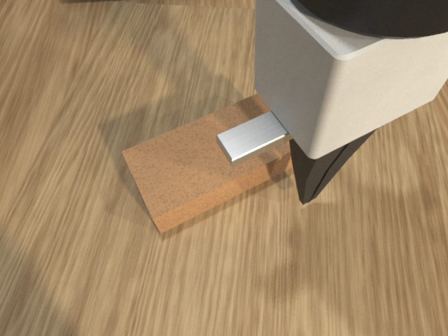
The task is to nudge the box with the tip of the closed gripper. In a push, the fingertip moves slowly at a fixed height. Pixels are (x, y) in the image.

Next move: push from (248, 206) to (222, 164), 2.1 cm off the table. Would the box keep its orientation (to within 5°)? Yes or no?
Yes
